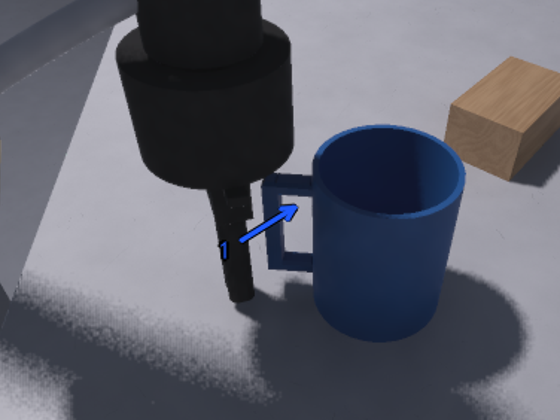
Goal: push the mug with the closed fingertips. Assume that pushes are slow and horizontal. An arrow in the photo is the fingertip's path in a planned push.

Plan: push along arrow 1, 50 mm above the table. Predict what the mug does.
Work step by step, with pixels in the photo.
The push goes from (241, 240) to (294, 207).
In the photo, it goes mostly right.
The center of mass is at (370, 243). Projected to the push's height, it's at (371, 235).
The push's line passes above the center of mass.
Pushing right, above the center of mass, turns it clockwise.
Answer: It slides, and turns clockwise by about 25° (seen from above).
